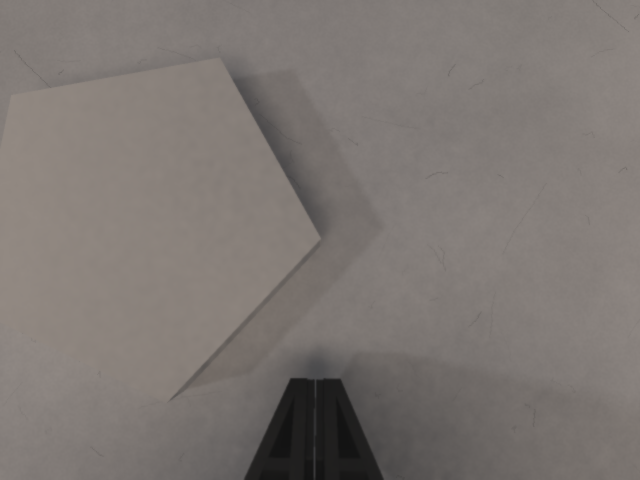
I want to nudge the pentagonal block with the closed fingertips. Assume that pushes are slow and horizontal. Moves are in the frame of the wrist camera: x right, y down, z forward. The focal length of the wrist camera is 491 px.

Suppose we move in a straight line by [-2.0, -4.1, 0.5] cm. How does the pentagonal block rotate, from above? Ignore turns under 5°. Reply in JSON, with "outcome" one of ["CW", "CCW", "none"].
{"outcome": "CCW"}

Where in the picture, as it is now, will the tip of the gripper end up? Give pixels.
[234, 230]

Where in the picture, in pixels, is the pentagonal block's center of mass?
[149, 221]
